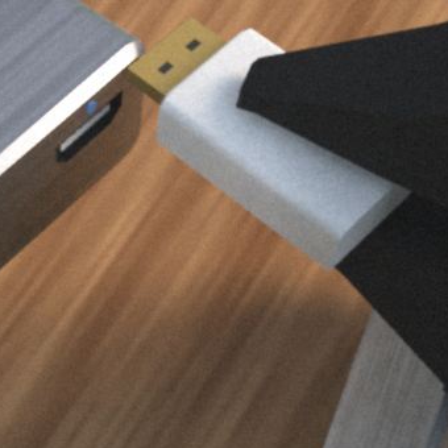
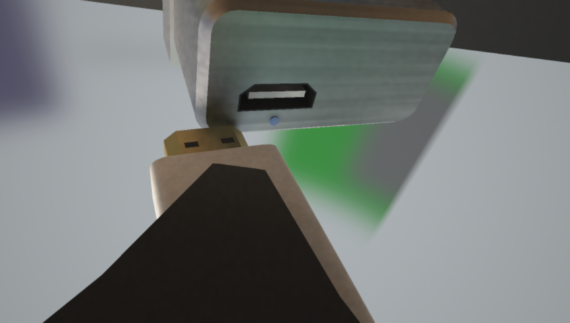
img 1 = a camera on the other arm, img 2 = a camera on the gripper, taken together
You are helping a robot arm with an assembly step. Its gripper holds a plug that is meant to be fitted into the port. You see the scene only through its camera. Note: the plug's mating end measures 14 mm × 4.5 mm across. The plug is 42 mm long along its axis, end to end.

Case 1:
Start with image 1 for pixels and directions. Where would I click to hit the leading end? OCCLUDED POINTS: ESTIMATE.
(157, 51)

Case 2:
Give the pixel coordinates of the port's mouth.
(89, 130)

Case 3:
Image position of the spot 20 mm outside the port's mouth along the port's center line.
(189, 200)

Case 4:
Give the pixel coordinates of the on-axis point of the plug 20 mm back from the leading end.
(257, 124)

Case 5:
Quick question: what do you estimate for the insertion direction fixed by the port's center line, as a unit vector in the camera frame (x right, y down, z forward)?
[-0.72, -0.60, 0.33]

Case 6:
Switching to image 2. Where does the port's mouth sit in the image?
(279, 97)

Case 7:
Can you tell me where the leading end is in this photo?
(203, 136)

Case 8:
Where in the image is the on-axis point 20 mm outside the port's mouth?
(322, 173)

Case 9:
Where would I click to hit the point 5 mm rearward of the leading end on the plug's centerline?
(210, 155)

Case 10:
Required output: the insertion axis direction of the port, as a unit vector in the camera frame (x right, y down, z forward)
[-0.34, -0.69, 0.64]

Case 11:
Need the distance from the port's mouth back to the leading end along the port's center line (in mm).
1.4

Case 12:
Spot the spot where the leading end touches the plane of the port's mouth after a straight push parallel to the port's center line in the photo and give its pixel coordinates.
(202, 131)

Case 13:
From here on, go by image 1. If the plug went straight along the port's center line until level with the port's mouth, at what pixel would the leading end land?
(150, 47)

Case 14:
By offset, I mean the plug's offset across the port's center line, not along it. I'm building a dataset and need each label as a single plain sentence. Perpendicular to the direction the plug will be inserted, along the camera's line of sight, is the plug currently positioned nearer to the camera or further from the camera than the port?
It is positioned further from the camera.

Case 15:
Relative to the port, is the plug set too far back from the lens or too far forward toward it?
Too far back from the lens, 2.1 mm.

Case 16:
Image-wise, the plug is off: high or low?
High

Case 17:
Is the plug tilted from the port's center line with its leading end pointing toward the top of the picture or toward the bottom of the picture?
Up

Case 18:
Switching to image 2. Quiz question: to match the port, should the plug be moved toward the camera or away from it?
Toward it

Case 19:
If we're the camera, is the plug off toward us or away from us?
away from us

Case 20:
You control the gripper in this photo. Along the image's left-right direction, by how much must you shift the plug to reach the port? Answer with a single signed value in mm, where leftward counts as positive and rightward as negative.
-15.5 mm

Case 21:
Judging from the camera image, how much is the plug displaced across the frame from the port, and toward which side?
15.5 mm toward the left
